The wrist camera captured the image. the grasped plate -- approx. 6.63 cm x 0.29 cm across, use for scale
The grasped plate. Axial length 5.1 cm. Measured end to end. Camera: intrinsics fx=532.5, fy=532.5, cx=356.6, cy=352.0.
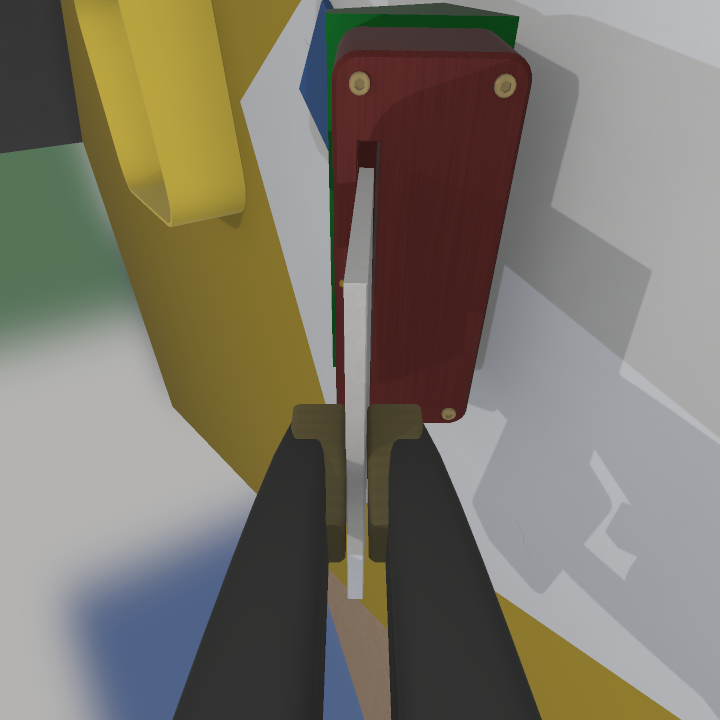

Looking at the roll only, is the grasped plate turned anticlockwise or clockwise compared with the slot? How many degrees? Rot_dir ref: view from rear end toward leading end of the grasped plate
1° anticlockwise
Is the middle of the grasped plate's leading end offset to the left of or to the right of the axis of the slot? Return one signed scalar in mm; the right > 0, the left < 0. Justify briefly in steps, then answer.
Leading end at (365, 312), slot at (365, 283)
Gap along the axis ≈ 10.0 mm
Pushed straight in, it lands at (364, 289)
Its miss has a component of 0.4 px to the left
Scale that way ≈ 4.03 px/mm
Offset = 0.4 / 4.03 = 0.1 mm
Final answer: -0.1
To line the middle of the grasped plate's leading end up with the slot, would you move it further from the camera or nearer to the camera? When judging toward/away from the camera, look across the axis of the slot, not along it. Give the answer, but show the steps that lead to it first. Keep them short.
Leading end at (365, 312), slot at (365, 283)
Gap along the axis ≈ 10.0 mm
Pushed straight in, it lands at (364, 289)
Its miss has a component of 6.0 px further from the camera
Scale that way ≈ 3.45 px/mm
Offset = 6.0 / 3.45 = 1.7 mm
Final answer: Nearer
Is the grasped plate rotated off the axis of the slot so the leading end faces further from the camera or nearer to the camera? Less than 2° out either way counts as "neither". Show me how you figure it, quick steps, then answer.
If it were straight, the grasped plate would be seen about 35° from end-on
It's seen about 30° from end-on
Its rear end leans 35 - 30 = 5° nearer to the camera, so its leading end points further from the camera
Final answer: Further
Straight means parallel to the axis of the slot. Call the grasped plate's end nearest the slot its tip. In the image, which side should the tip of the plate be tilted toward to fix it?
Left
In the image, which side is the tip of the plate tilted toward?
Right
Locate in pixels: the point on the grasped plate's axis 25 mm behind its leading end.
(361, 375)
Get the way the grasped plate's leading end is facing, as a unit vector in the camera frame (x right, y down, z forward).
[0.04, -0.56, 0.83]
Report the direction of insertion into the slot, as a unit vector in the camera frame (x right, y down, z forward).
[0.01, -0.63, 0.78]
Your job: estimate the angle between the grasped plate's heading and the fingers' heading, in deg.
7
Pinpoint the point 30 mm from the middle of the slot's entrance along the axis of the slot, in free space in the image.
(365, 361)
